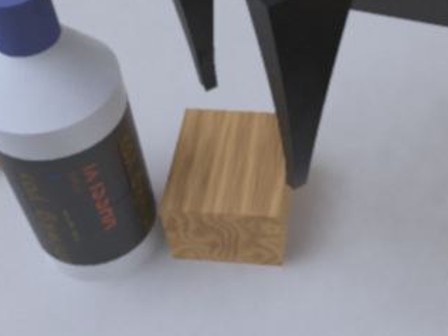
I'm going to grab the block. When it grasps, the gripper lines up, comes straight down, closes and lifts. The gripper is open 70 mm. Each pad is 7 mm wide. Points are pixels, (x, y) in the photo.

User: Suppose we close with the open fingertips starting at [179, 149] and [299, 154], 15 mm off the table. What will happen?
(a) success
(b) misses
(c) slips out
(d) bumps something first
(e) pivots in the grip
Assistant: a
